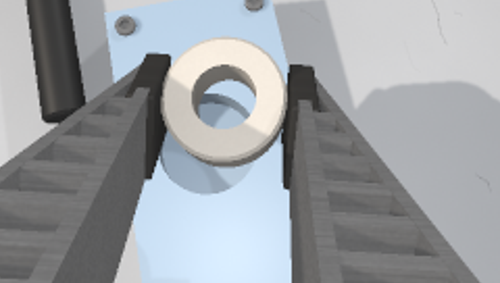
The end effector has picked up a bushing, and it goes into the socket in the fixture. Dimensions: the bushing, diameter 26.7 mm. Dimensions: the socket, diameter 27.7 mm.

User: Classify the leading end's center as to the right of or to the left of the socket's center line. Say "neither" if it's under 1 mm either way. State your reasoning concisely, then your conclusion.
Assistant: Leading end at (228, 109), socket at (208, 142)
Gap along the axis ≈ 30.9 mm
Pushed straight in, it lands at (229, 132)
Its miss has a component of 20.5 px right
Scale that way ≈ 3.61 px/mm
Offset = 20.5 / 3.61 = 5.7 mm
Answer: Right
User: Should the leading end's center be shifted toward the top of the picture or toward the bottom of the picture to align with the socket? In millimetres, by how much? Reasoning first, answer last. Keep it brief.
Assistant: Leading end at (228, 109), socket at (208, 142)
Gap along the axis ≈ 30.9 mm
Pushed straight in, it lands at (229, 132)
Its miss has a component of 9.8 px toward the top of the picture
Scale that way ≈ 3.62 px/mm
Offset = 9.8 / 3.62 = 2.7 mm
Answer: Down, 2.7 mm
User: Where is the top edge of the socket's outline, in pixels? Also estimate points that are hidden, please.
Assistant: (210, 93)
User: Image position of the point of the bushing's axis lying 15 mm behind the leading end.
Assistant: (224, 96)
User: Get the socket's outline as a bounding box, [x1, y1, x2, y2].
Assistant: [157, 93, 258, 194]
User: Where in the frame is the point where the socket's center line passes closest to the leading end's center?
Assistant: (203, 120)
